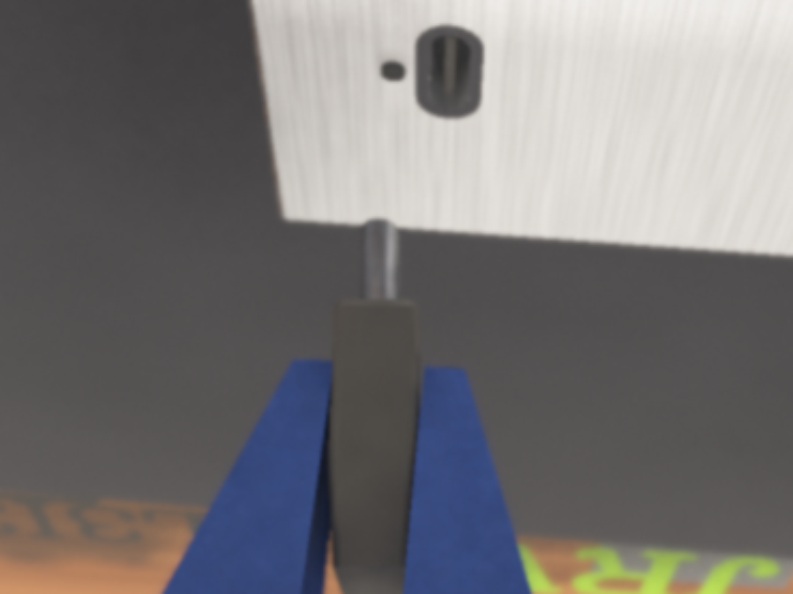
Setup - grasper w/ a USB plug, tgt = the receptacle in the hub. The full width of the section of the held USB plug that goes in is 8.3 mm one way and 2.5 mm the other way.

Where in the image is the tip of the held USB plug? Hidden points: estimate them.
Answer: [380, 241]

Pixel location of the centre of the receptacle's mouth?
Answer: [449, 73]

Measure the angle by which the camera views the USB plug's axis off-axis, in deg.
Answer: 64.6 degrees

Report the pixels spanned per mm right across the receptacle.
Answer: 12.9

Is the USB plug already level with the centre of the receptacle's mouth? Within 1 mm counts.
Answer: no

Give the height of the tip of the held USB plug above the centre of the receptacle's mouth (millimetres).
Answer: 16 mm

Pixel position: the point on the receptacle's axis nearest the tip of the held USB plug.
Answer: [435, 241]

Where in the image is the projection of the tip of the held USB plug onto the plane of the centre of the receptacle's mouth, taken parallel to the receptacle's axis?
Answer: [398, 74]

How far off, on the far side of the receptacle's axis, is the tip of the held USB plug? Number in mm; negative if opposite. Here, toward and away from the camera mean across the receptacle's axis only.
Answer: 1

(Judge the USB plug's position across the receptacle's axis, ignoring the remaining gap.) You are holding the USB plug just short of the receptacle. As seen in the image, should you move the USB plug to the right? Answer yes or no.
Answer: Yes

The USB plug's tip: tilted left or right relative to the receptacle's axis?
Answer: left

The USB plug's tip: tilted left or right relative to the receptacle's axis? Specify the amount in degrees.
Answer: left, 4.2 degrees

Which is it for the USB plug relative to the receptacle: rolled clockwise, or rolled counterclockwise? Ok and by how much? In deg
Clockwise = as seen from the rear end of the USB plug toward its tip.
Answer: counterclockwise, 0.9 degrees

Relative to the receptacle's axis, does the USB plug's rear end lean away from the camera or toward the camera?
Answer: away
